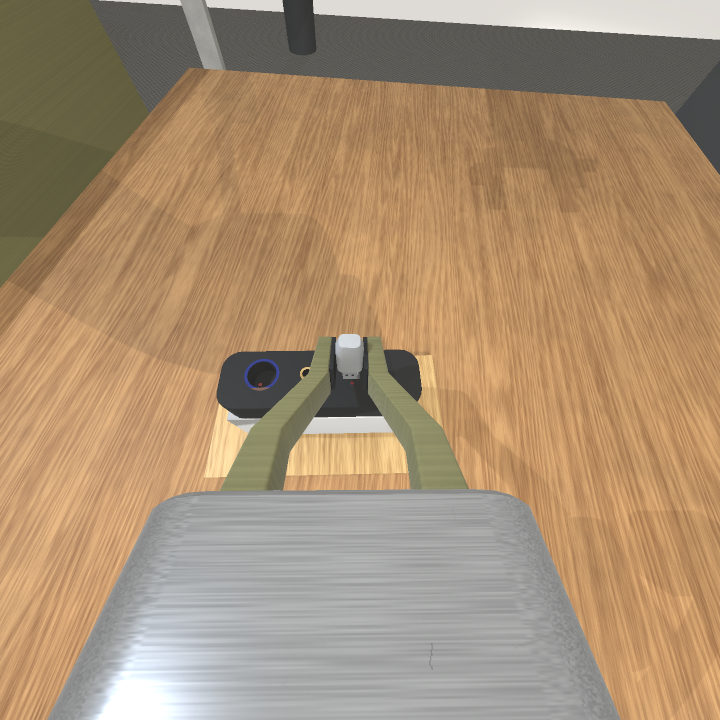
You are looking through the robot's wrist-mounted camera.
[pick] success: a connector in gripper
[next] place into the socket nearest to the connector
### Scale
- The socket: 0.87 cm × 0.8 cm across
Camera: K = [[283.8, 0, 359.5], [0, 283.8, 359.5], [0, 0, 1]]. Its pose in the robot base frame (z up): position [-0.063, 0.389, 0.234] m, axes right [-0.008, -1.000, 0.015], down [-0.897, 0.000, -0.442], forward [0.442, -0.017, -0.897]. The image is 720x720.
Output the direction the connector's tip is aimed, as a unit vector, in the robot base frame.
[0.00, 0.01, -1.00]
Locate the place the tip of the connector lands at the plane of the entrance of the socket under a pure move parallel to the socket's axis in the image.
(350, 377)
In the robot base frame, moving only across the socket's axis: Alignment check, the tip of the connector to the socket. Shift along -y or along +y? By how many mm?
-y, 1.3 mm
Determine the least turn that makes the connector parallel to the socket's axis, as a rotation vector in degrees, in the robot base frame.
[-1, 0, 0]
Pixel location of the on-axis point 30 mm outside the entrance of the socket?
(351, 349)
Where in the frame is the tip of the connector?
(349, 373)
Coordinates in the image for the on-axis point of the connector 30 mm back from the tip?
(349, 349)
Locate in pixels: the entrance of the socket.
(352, 372)
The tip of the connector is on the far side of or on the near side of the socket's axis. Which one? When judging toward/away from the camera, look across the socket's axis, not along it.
near side
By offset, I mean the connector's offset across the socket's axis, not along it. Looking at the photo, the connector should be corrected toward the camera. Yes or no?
No
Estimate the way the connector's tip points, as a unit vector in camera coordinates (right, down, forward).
[-0.03, 0.44, 0.90]
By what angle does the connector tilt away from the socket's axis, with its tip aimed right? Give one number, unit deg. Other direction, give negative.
-1
